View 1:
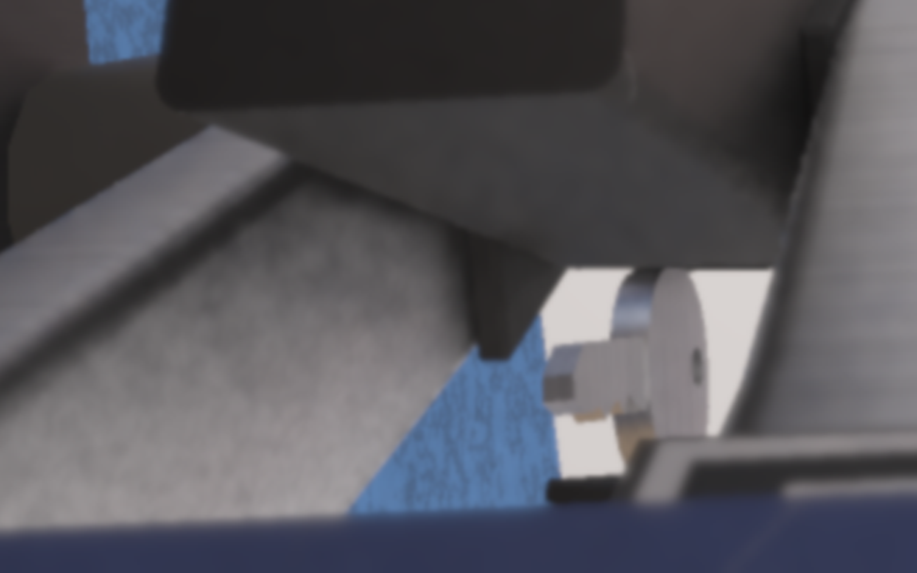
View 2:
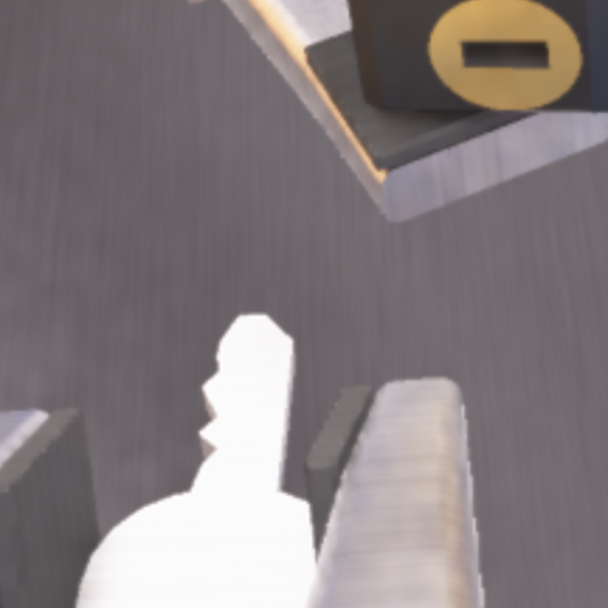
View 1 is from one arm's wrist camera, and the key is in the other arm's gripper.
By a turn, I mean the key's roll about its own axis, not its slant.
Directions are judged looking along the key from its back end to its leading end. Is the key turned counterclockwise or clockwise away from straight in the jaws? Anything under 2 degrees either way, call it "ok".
Clockwise

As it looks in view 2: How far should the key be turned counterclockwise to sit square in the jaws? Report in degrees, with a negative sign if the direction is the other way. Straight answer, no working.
+6

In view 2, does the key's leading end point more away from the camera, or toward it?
Away
